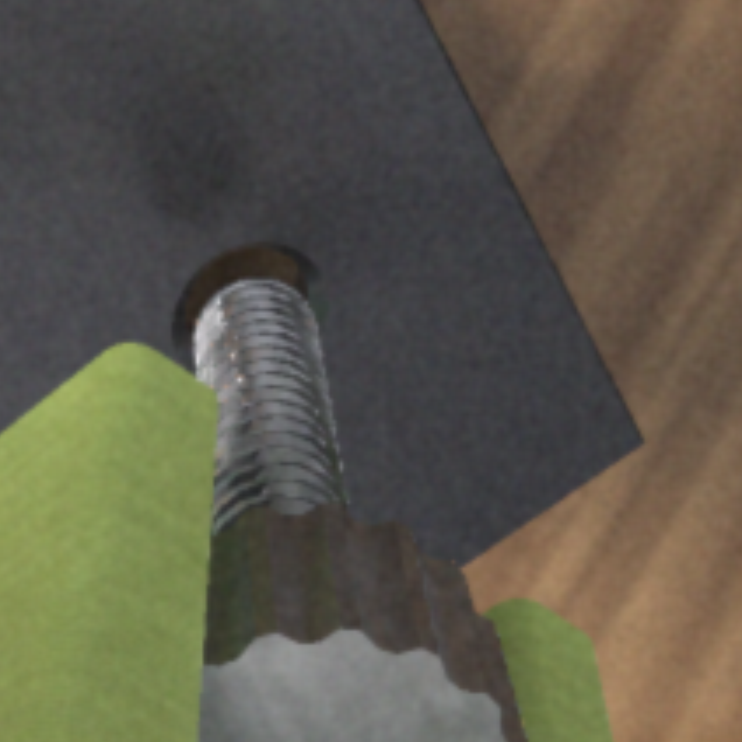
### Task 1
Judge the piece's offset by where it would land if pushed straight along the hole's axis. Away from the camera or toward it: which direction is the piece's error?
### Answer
Toward the camera.
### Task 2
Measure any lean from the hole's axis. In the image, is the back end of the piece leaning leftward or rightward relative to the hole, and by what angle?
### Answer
Leftward, 8°
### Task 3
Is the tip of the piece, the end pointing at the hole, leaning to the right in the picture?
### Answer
Yes
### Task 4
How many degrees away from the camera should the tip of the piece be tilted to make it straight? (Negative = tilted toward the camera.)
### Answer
-7°
